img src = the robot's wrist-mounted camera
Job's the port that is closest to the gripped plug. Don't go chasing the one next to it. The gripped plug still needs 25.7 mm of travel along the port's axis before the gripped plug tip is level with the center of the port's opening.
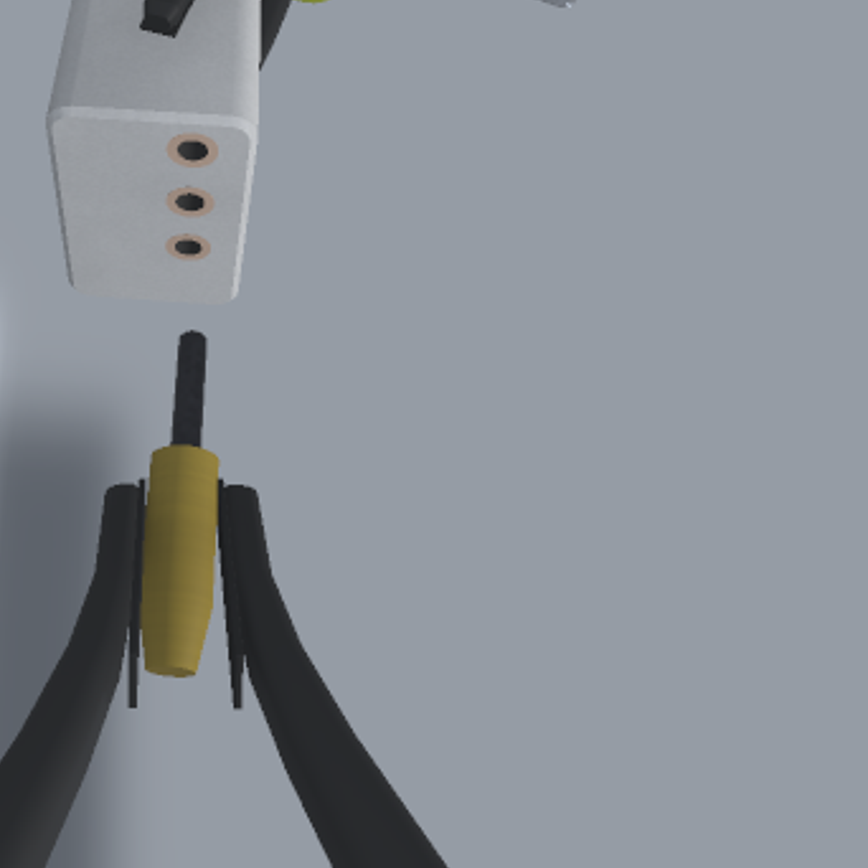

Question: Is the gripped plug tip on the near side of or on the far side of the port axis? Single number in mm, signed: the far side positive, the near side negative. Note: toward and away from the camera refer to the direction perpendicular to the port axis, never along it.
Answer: -2.9
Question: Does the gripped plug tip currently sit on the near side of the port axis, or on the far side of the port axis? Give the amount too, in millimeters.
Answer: 2.9 mm to the near side
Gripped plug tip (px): [193, 335]
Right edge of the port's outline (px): [204, 203]
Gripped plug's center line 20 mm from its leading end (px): [183, 474]
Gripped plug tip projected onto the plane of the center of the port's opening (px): [202, 192]
